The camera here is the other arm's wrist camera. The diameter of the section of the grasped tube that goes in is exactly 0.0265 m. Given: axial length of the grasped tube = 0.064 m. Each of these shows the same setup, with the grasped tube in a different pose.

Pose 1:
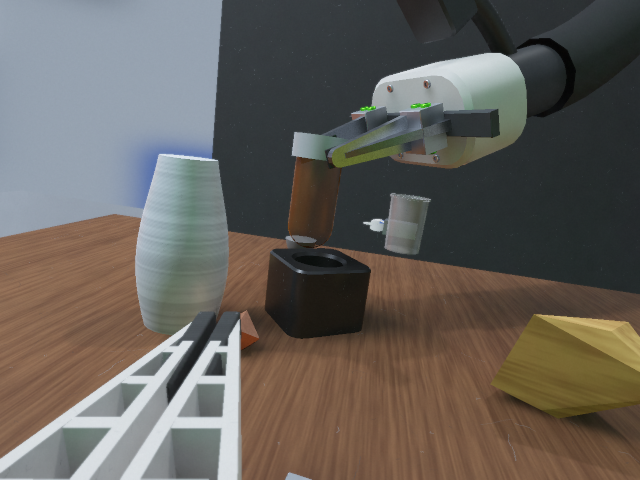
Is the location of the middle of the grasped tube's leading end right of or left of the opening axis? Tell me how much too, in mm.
7.8 mm left
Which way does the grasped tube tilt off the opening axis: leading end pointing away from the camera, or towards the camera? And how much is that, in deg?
0°
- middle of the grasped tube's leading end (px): (307, 247)

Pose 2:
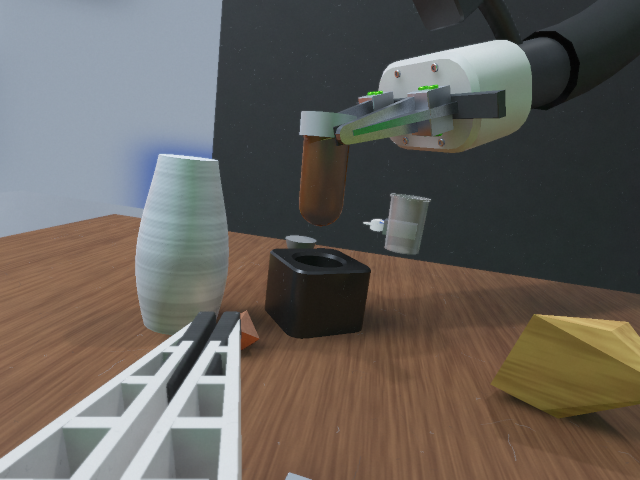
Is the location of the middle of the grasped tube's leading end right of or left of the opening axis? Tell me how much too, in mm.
2.7 mm left
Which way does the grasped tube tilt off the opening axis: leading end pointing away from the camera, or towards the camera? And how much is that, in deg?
1° away
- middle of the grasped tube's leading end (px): (319, 225)

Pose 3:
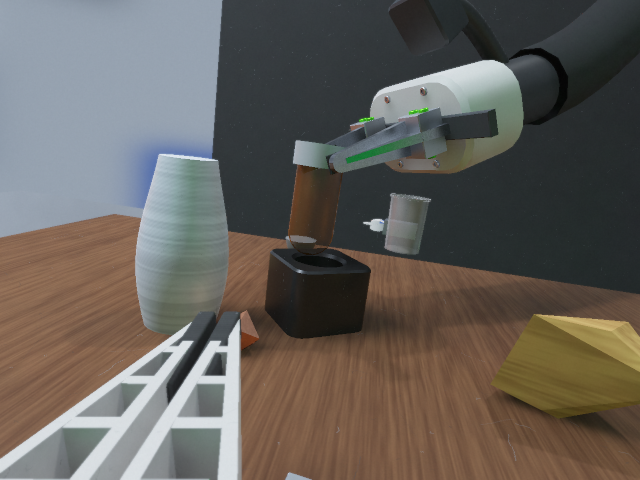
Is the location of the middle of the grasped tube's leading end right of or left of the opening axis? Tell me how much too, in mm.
7.3 mm left
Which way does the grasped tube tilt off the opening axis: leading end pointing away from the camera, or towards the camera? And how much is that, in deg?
1° towards
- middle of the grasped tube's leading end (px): (307, 254)

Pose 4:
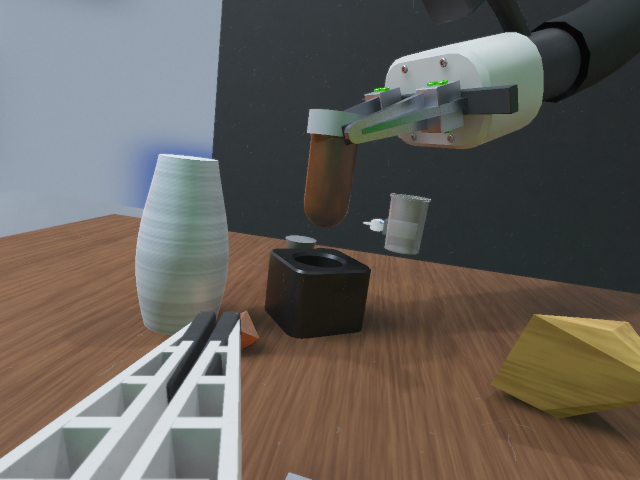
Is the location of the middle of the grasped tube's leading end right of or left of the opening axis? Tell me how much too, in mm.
0.0 mm
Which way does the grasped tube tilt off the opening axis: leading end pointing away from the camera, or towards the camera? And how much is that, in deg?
0°
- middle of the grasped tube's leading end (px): (323, 226)

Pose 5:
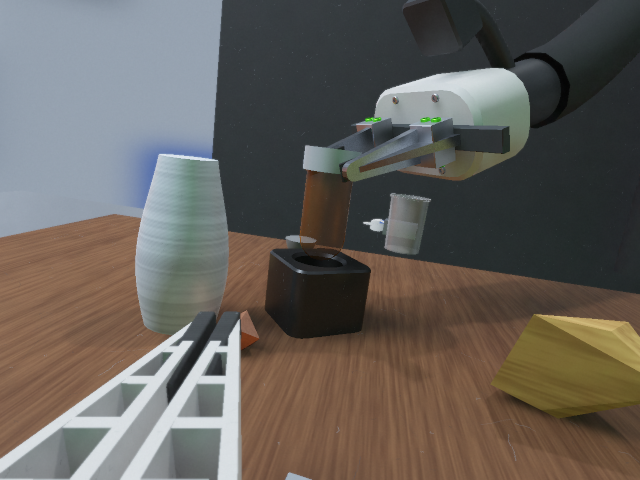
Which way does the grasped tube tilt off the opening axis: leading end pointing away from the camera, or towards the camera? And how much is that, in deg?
0°
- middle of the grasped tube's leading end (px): (319, 259)

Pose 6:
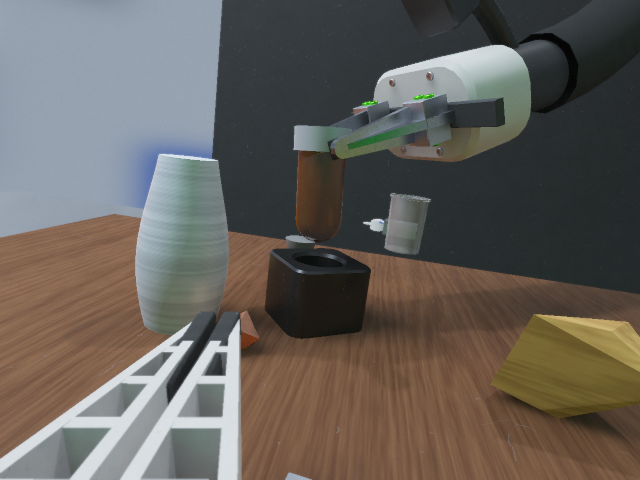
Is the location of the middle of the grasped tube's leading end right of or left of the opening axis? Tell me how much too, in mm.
2.6 mm left
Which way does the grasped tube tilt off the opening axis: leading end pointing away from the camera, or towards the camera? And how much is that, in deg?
1° away
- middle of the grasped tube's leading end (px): (317, 241)

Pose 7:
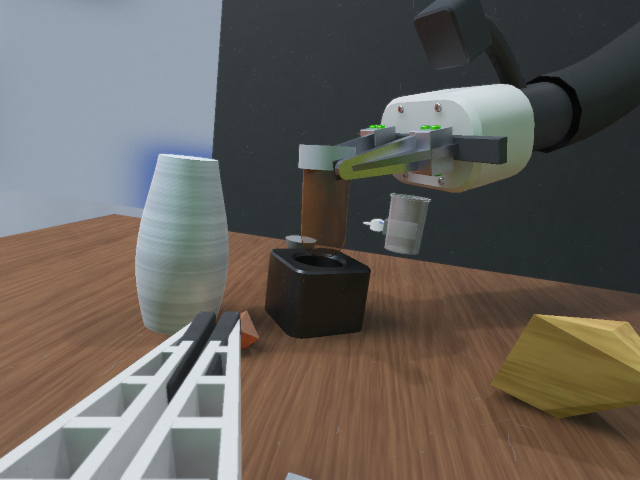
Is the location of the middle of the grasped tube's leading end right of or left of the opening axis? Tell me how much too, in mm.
1.6 mm right
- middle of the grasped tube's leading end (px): (322, 257)

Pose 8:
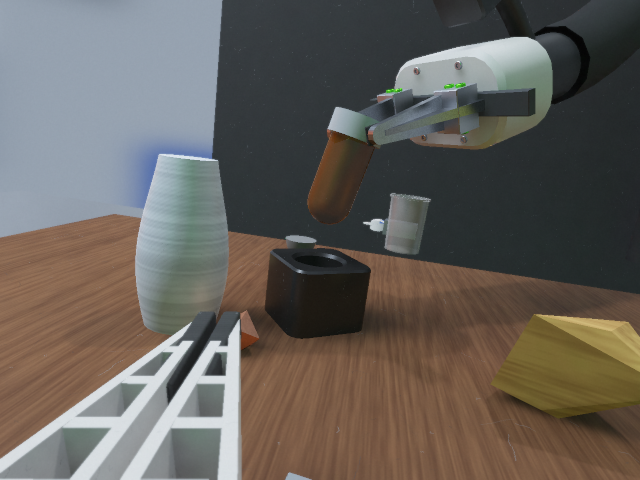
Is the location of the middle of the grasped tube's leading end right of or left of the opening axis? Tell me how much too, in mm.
1.1 mm left
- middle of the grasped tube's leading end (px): (322, 222)
